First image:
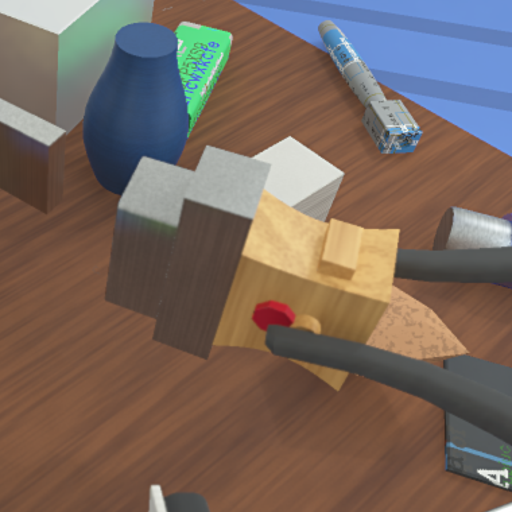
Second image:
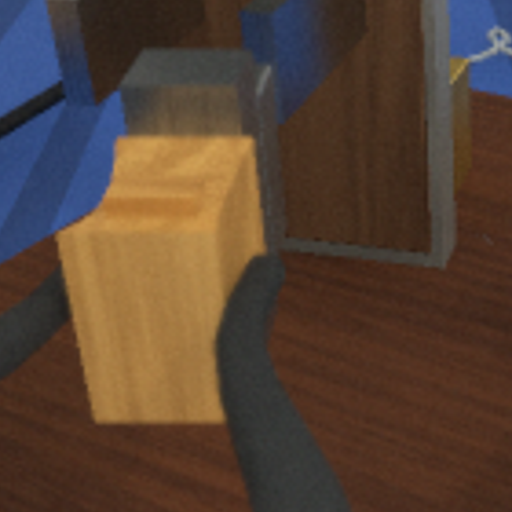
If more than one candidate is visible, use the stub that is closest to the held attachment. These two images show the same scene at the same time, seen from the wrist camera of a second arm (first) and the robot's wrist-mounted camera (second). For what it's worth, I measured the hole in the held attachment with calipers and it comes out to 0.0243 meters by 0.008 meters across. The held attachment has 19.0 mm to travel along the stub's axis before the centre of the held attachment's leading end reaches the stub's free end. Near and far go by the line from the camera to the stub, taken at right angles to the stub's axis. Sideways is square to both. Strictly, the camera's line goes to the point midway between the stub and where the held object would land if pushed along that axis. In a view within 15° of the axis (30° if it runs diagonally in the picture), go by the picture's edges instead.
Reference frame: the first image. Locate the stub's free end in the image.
(56, 174)

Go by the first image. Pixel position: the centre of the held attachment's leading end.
(122, 230)

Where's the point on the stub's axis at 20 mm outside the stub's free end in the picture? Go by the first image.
(127, 211)

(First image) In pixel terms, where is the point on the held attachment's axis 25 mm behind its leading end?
(227, 265)

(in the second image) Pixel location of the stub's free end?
(261, 69)

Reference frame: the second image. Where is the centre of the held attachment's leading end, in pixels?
(230, 150)

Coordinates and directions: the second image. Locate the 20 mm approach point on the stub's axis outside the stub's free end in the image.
(216, 111)

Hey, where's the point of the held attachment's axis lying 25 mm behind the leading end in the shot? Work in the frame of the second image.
(200, 220)

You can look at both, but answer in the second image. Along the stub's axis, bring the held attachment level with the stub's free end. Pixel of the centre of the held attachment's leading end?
(271, 107)

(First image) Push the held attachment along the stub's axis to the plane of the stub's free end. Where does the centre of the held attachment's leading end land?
(57, 195)

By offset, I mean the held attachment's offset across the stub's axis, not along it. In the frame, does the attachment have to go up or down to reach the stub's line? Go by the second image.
It has to go up in the frame.

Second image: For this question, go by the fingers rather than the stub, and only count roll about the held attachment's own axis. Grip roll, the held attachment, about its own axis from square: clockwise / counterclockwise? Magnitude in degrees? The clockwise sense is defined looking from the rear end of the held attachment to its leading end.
0.0 degrees

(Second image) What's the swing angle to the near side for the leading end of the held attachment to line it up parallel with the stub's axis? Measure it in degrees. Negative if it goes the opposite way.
9.4

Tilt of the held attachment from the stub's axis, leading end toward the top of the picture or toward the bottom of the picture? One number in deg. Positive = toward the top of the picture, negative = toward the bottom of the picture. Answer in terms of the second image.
9.7

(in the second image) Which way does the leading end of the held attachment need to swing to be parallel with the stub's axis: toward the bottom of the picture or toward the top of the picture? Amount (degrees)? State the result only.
Down, 9.7 degrees

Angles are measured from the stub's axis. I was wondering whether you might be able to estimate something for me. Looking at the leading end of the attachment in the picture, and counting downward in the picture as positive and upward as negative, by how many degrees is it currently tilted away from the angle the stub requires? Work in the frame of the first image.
+10.0°

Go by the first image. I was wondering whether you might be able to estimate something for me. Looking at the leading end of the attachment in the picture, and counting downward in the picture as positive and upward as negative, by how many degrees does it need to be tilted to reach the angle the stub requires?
-10.0°
